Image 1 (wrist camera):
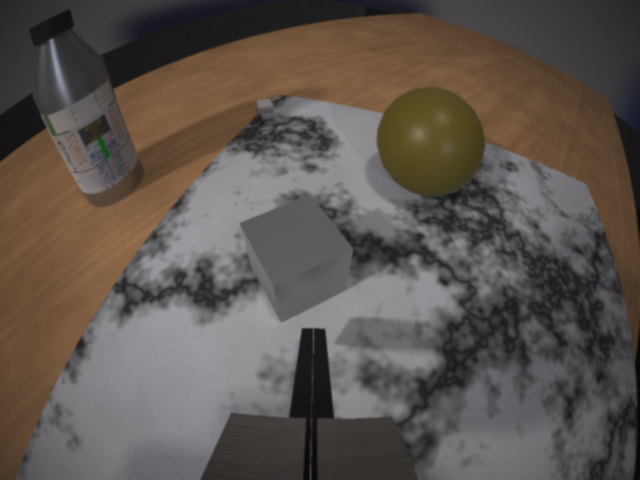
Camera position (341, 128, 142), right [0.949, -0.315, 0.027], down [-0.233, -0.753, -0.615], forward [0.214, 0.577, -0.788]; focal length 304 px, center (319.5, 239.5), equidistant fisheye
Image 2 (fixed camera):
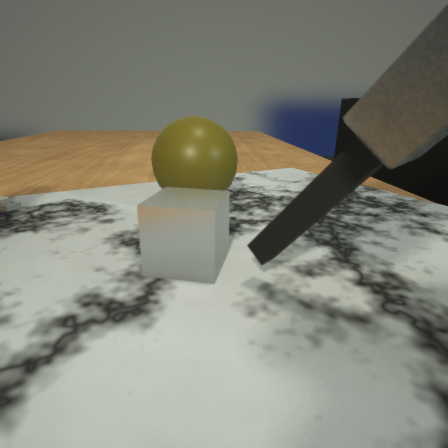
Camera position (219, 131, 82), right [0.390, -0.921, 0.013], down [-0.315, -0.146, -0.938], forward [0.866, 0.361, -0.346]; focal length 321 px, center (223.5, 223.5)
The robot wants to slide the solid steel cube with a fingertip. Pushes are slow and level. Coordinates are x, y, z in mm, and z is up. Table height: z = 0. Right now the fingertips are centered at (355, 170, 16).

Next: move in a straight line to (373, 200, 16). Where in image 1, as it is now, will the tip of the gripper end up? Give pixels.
(328, 273)

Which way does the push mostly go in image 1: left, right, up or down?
up

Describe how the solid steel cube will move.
It slides, and turns counterclockwise by about 25° (seen from above).

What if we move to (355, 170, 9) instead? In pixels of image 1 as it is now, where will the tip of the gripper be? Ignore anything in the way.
(313, 344)

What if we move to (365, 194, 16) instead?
(317, 287)

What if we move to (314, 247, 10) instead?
(204, 235)
